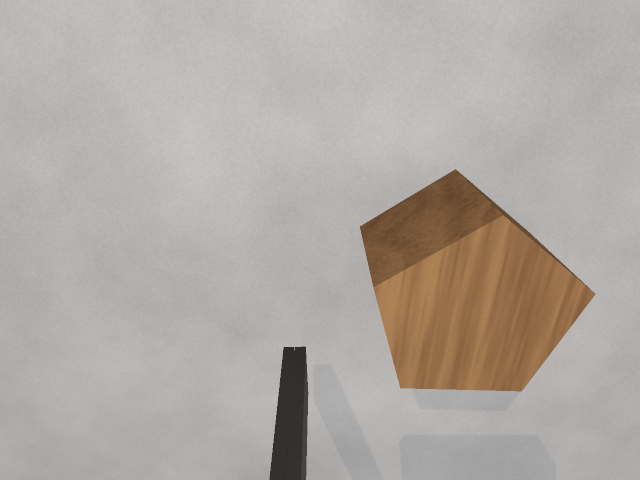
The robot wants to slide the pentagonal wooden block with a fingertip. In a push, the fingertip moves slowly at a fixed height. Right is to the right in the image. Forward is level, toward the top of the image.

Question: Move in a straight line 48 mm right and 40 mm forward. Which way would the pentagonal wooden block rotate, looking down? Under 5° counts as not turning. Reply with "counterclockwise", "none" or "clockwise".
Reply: clockwise

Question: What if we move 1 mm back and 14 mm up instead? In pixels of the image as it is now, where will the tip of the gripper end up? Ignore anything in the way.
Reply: [294, 405]
